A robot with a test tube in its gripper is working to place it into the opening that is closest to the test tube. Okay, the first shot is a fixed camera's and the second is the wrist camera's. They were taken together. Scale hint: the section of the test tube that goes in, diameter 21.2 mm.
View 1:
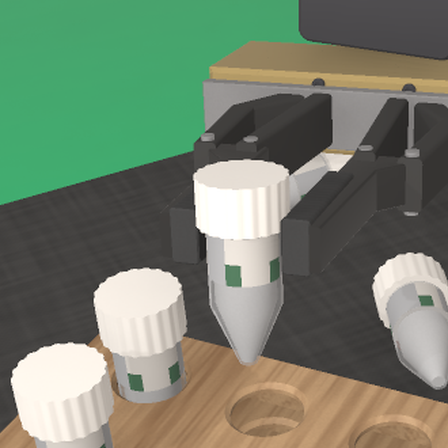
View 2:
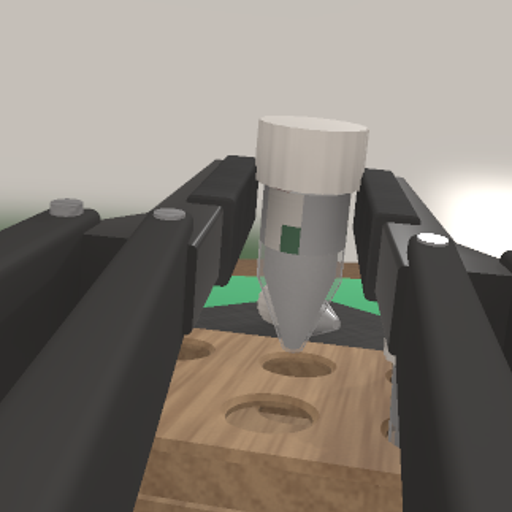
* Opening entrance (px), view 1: (266, 408)
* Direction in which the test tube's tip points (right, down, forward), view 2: [-0.10, 0.98, 0.16]
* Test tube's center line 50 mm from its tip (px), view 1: (242, 201)
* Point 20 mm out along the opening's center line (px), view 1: (261, 356)
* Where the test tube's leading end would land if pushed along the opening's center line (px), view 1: (253, 405)
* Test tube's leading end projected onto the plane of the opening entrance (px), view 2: (287, 414)
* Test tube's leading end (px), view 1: (248, 361)
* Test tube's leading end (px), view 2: (292, 348)
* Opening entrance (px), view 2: (269, 411)
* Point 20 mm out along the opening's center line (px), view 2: (275, 333)
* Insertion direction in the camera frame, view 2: [-0.08, 1.00, -0.03]

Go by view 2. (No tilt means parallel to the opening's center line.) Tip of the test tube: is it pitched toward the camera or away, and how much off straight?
Away, 11°

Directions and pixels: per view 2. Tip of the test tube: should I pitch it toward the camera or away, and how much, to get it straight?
Toward, 11°
